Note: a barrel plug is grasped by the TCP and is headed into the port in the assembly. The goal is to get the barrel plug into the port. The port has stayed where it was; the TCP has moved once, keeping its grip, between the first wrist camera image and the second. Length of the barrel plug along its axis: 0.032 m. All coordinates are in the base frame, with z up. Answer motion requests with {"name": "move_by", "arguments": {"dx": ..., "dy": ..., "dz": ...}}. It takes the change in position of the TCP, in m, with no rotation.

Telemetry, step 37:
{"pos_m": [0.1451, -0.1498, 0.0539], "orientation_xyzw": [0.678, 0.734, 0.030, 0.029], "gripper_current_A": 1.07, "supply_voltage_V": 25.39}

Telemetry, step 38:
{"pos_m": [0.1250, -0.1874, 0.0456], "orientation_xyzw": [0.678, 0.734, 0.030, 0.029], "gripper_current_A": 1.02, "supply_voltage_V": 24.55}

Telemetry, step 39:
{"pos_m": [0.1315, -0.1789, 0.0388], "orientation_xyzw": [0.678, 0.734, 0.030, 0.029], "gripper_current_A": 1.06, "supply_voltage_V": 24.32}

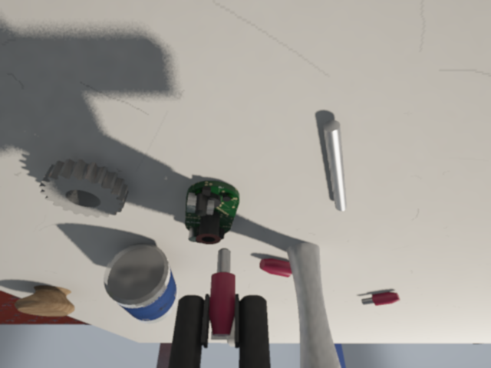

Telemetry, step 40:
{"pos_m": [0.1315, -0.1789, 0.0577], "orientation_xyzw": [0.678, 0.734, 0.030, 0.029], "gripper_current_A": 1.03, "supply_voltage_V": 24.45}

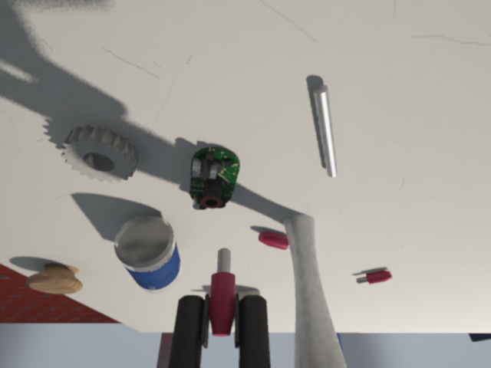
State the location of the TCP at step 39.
[0.1315, -0.1789, 0.0388]
